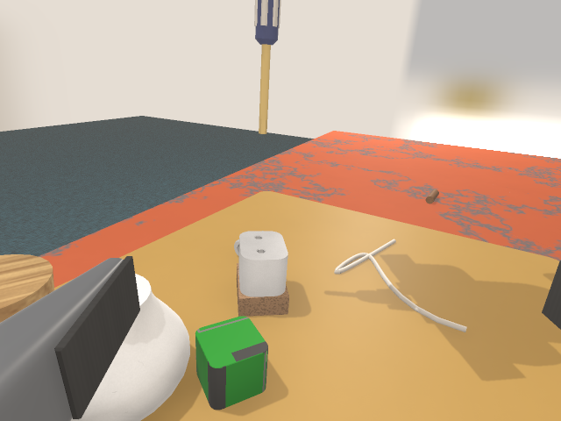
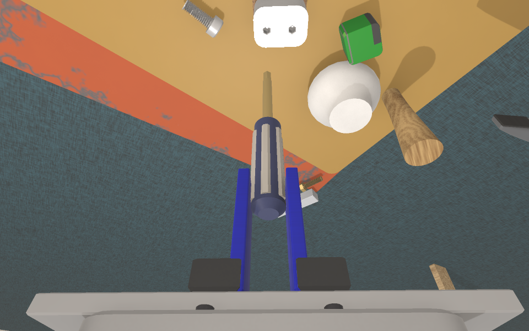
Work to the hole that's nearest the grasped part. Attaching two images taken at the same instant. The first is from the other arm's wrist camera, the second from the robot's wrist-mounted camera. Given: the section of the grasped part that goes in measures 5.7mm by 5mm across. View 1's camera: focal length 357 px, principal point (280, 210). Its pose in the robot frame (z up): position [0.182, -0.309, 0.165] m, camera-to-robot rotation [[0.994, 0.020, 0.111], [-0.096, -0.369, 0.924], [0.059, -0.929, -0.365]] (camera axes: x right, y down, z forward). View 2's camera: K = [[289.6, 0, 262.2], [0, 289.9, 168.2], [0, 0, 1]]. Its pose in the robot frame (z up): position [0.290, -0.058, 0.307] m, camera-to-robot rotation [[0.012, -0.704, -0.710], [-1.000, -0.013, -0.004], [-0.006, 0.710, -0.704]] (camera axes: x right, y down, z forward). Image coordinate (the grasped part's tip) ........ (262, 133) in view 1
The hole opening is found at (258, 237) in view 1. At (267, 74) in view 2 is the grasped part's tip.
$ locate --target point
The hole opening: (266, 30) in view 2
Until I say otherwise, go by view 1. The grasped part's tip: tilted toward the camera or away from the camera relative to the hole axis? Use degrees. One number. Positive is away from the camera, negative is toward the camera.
0

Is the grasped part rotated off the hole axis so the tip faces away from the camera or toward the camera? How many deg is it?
0°

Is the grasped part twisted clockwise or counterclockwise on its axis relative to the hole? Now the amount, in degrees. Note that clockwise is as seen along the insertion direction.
Can't tell exactly from this view: probably between 28° clockwise and 8° counterclockwise. A closer look or another angle would help.

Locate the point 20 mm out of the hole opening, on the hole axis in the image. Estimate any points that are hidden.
(259, 213)

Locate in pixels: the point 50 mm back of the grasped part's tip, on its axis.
(265, 54)

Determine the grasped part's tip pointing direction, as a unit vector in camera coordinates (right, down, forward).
[-0.06, 0.93, 0.36]

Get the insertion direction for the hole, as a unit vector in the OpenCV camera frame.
[-0.06, 0.93, 0.36]

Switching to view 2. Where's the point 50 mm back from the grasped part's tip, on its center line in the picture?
(267, 118)

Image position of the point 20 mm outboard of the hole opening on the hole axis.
(266, 39)

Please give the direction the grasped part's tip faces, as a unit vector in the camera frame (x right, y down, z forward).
[0.01, -0.71, 0.70]

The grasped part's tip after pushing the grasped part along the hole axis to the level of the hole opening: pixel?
(266, 30)

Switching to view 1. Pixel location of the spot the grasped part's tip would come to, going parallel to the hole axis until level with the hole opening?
(258, 237)
